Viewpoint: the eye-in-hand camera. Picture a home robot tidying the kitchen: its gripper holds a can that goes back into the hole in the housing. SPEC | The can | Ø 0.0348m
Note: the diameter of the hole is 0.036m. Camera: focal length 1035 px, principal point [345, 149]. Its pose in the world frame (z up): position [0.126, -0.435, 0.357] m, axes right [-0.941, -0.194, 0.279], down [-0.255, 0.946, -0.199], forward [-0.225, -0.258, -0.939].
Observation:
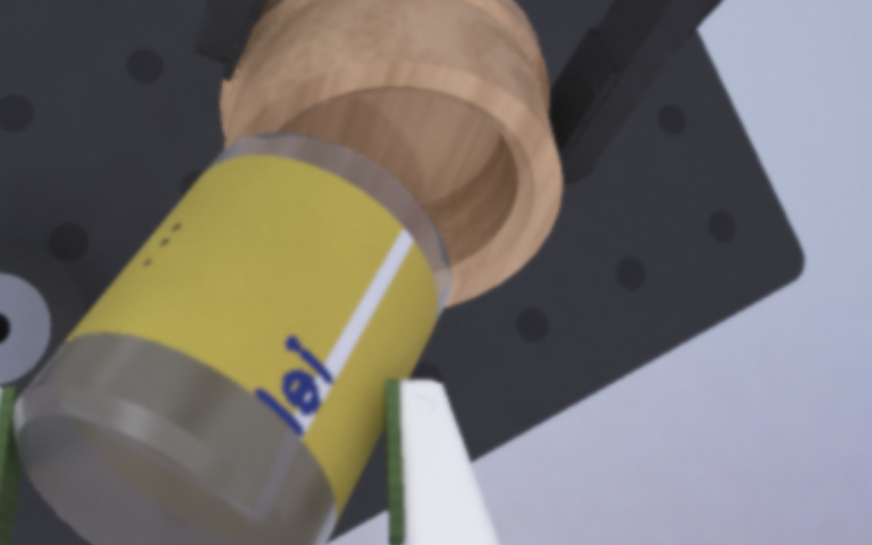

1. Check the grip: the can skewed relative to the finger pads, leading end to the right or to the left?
Right
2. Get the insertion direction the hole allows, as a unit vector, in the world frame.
[0.00, -0.80, -0.60]
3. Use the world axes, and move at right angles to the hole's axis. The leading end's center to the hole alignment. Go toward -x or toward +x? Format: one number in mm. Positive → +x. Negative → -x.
-9.0
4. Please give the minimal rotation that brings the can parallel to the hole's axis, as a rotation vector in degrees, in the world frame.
[10, -14, 19]
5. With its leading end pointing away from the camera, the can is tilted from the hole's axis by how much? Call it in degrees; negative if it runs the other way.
-1
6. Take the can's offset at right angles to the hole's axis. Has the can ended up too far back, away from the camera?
No
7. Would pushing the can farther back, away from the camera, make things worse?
No
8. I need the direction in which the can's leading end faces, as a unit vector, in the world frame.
[-0.39, -0.83, -0.40]
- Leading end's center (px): [331, 230]
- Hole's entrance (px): [390, 201]
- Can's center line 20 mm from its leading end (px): [257, 342]
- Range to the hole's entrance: 14.4 cm
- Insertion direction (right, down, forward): [-0.01, -0.64, 0.77]
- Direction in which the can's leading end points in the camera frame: [0.42, -0.60, 0.68]
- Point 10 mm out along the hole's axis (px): [393, 253]
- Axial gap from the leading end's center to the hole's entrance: 9.3 mm
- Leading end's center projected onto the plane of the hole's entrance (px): [331, 182]
